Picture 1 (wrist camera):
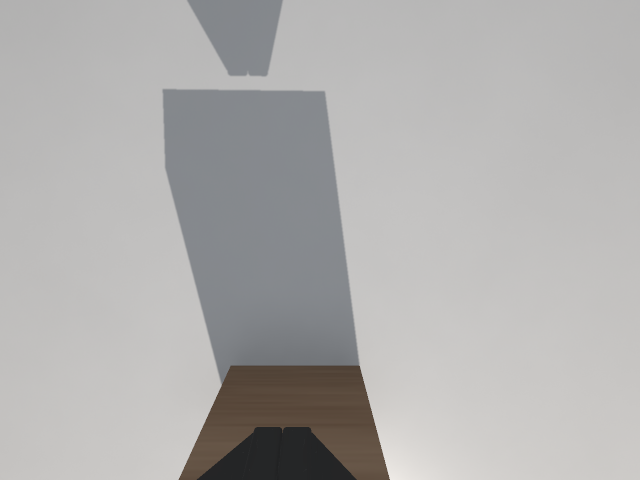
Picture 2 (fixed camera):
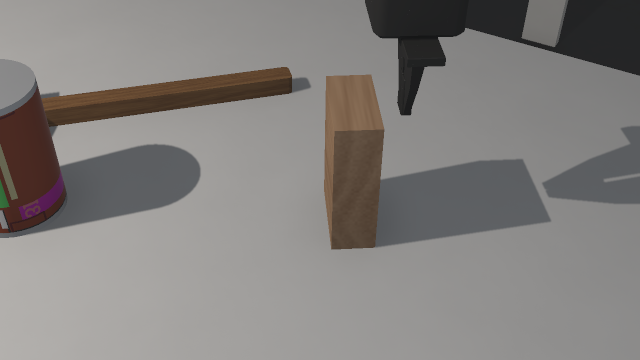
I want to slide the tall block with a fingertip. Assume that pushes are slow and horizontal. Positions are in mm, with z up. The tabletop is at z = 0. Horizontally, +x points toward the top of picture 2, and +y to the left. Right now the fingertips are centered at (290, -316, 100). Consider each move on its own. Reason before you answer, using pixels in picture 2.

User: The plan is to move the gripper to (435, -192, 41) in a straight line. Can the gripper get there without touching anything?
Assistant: Path of the gripper's tip: (404, 108) to (246, 71)
Height above the table: 100 mm to 41 mm
After 28 mm, a finger hits the tall block at (374, 89).
Answer: No.

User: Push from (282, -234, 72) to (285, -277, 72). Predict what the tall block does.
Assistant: Center of mass: (350, 163)
Path: (286, 147) to (346, 144)
The push is 72 mm up, and the edge of the base is 16 mm past the center of mass.
Tipping takes table friction over about 0.2, and most tables have more.
Answer: It starts to tip over.
